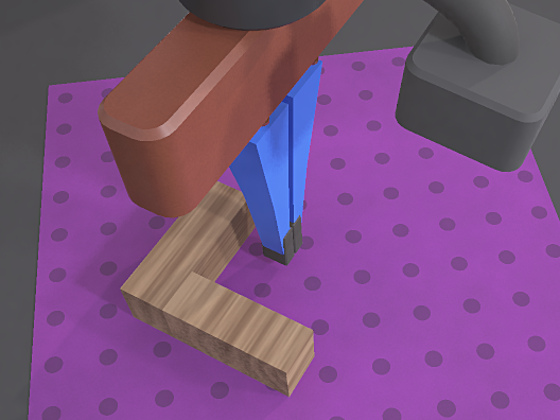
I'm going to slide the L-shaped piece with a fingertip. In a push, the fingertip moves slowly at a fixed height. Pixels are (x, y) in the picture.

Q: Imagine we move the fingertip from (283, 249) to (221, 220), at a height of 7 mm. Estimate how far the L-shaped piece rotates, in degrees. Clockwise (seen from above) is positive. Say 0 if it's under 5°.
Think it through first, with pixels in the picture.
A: In the picture, it goes mostly left.
The center of mass is at (213, 290). Projected to the push's height, it's at (215, 297).
The push's line passes above the center of mass.
Pushing left, above the center of mass, turns it counterclockwise.
Answer: -21
